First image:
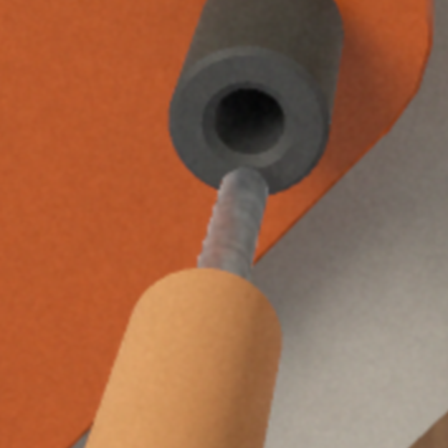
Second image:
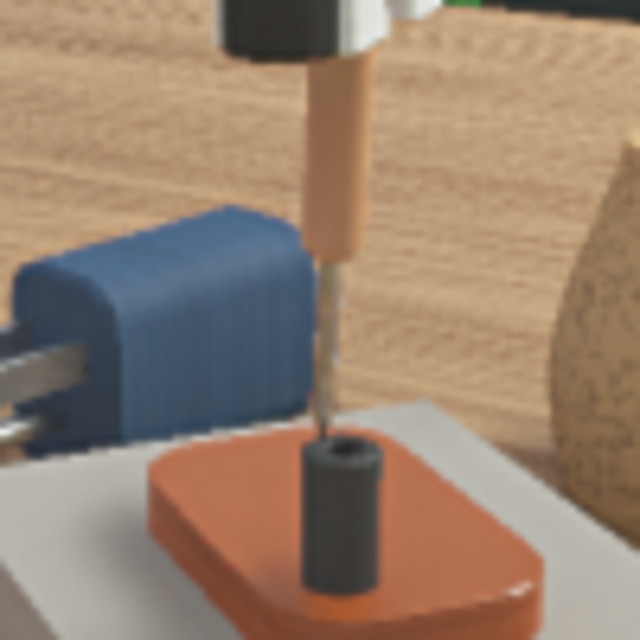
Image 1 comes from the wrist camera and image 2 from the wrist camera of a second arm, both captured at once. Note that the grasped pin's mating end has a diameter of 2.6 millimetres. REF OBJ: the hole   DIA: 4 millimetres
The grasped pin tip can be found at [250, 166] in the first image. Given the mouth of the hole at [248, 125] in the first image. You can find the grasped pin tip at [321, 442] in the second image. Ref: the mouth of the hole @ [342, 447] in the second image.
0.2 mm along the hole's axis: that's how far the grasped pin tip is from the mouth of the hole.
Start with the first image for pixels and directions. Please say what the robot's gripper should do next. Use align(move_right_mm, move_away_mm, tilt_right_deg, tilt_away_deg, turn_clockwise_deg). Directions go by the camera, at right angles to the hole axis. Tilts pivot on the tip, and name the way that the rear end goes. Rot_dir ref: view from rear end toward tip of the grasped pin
align(-0.7, -2.3, 1, 2, 0)
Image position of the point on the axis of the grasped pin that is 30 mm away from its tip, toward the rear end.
[187, 404]
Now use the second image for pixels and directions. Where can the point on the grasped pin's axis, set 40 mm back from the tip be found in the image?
[340, 91]
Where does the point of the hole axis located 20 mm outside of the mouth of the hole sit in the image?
[344, 274]
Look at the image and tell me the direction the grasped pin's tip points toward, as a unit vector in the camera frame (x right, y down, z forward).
[-0.04, 0.95, 0.32]
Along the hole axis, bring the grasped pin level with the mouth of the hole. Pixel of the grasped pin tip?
[321, 444]
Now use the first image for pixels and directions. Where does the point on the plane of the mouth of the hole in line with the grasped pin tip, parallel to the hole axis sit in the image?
[250, 165]
